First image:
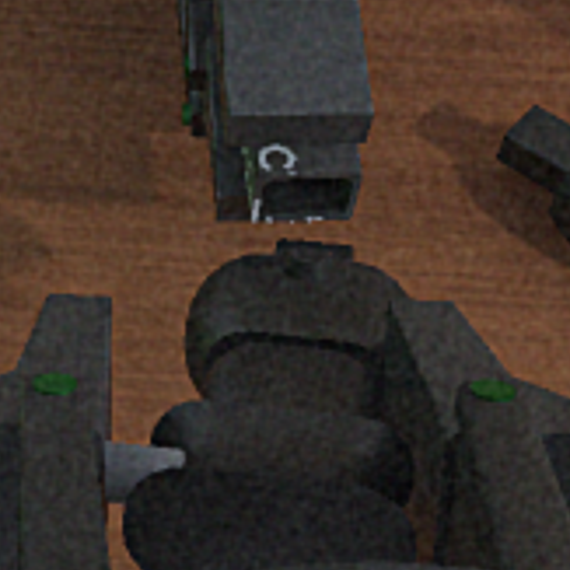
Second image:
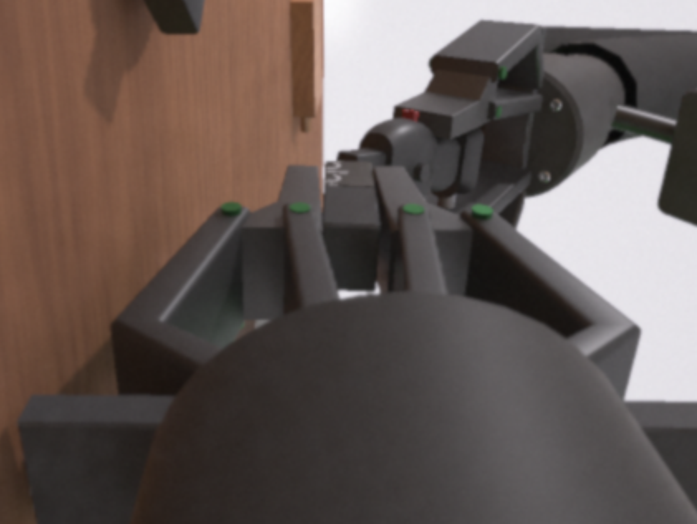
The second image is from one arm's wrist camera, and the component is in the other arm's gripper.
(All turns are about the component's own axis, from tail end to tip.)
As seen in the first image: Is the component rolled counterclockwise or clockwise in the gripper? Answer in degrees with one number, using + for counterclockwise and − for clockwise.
-1.7
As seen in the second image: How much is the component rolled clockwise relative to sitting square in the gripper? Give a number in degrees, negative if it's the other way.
-1.7
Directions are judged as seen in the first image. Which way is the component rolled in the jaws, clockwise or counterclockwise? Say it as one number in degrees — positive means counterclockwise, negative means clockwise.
-1.7
